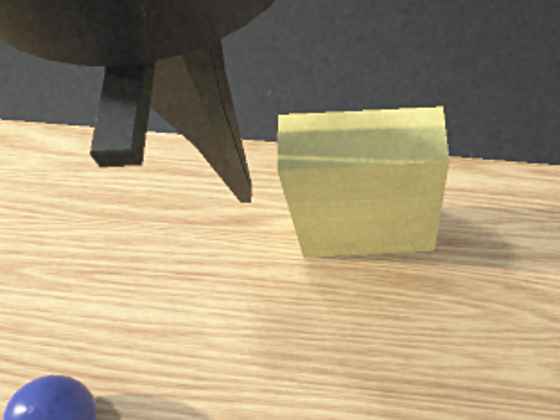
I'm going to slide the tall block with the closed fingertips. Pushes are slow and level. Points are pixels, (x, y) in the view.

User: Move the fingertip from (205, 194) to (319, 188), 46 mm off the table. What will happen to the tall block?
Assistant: It slides along with almost no turn.
